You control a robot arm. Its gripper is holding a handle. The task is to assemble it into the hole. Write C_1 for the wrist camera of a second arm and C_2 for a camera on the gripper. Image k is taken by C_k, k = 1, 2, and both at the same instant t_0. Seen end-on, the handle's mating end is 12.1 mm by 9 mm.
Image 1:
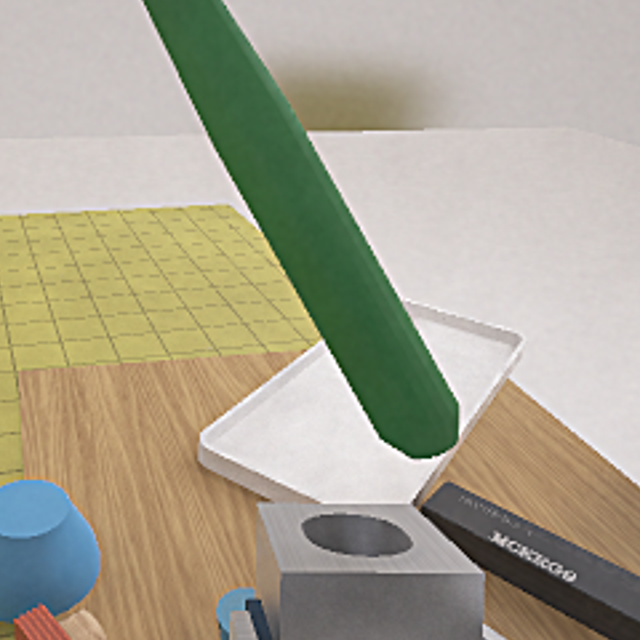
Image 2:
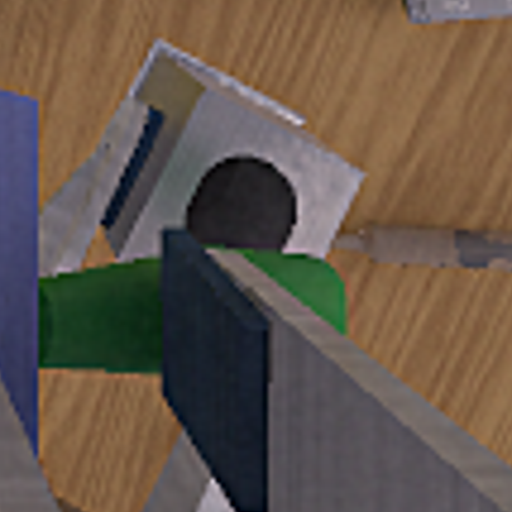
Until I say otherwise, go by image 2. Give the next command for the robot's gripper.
Tilt the handle's tail end 26° to the right and 15° toward the bottom of the picture, pivoting on its leading end. Twist it 29° clockwise, as seen from its tail end. Shift the handle 6.3 mm to the left and 7.5 mm toward the top of the picture. Then slide it straight in.
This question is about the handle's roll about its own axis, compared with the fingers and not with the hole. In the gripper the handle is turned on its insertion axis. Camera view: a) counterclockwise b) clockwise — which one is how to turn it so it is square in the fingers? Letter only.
a
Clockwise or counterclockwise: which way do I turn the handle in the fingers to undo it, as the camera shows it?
counterclockwise
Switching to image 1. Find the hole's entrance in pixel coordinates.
(355, 533)
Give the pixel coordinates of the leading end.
(433, 448)
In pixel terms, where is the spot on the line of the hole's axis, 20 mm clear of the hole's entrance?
(358, 388)
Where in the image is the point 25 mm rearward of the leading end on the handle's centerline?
(339, 282)
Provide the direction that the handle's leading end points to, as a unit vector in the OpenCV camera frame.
[0.50, 0.87, 0.03]
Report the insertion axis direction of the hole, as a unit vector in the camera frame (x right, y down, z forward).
[-0.01, 1.00, 0.05]
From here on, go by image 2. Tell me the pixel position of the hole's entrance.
(240, 217)
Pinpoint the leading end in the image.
(315, 305)
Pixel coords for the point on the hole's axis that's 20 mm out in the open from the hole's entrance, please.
(278, 261)
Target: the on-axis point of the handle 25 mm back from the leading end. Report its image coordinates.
(269, 308)
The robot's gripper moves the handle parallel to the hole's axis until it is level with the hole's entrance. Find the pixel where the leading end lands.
(289, 274)
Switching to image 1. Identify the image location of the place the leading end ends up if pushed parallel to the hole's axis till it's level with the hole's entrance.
(430, 543)
